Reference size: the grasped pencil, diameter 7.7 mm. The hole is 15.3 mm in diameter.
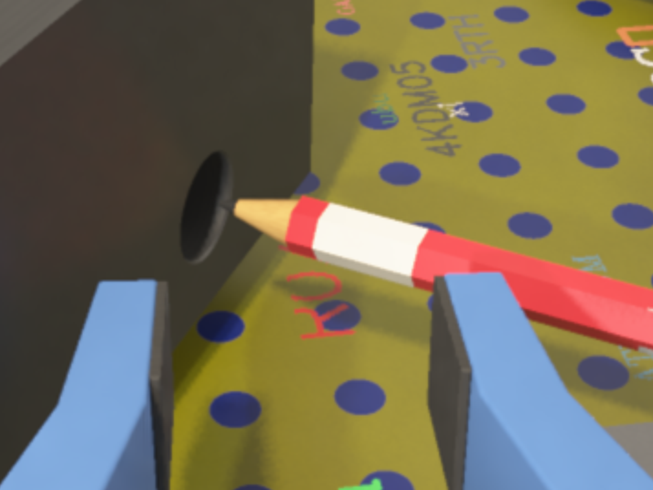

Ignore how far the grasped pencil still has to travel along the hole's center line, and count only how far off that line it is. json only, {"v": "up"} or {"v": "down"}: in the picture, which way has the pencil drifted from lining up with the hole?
{"v": "up"}
